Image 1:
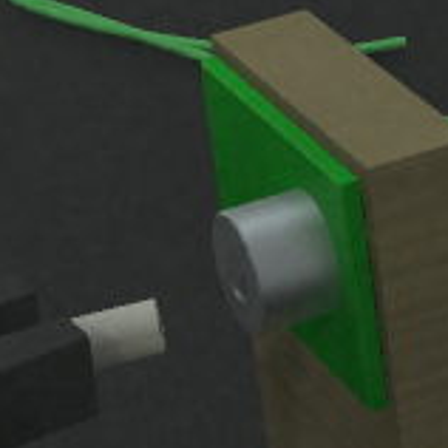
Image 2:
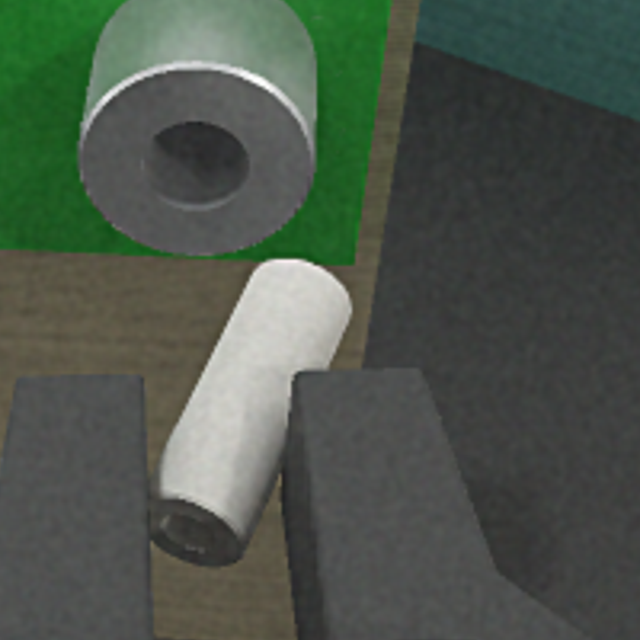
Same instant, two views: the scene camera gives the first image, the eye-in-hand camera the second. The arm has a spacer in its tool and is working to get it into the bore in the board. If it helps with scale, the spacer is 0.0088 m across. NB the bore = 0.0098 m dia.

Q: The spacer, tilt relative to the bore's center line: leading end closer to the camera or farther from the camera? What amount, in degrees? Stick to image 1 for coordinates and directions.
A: Closer, 18.2°
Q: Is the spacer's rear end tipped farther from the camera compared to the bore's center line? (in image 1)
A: Yes
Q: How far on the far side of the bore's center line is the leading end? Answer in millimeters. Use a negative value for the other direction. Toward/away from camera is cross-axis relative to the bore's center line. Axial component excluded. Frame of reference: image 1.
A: -9
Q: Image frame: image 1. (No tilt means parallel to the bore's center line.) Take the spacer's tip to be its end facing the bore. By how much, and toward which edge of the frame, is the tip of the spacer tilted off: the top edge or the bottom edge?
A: 3.3° toward the bottom edge
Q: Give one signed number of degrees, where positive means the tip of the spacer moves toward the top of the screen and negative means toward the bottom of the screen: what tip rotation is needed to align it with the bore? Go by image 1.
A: 3.3
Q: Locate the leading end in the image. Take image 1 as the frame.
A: (160, 325)
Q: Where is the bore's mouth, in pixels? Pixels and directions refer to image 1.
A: (236, 274)
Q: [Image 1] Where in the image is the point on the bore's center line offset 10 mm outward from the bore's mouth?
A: (179, 291)
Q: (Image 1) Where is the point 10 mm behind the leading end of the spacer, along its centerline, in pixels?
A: (99, 340)
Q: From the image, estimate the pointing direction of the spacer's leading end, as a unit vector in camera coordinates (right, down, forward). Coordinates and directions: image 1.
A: [0.97, -0.23, 0.10]
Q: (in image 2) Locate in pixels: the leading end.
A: (299, 298)
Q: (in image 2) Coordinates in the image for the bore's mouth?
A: (195, 167)
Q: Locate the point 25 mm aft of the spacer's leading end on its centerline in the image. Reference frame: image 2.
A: (189, 531)
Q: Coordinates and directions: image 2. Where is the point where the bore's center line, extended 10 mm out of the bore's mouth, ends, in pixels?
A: (188, 238)
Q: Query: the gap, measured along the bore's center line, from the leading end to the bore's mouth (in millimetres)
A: 17 mm
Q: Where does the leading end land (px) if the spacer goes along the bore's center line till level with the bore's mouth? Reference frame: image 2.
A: (303, 170)
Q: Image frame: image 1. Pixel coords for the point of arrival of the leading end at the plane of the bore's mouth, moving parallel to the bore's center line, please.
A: (257, 295)
